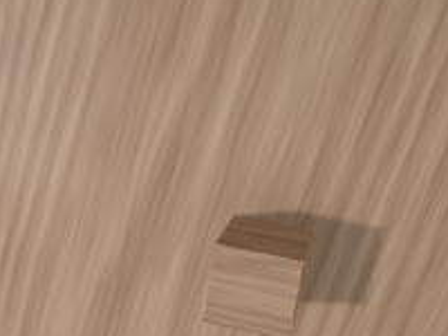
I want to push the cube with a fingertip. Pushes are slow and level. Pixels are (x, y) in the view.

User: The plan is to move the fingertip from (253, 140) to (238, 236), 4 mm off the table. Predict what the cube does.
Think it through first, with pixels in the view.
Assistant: In the view, it goes mostly down.
The center of mass is at (260, 275). Projected to the push's height, it's at (265, 263).
The push's line passes left of the center of mass.
Pushing down, left of the center of mass, turns it counterclockwise.
Answer: It slides, and turns counterclockwise by about 25° (seen from above).
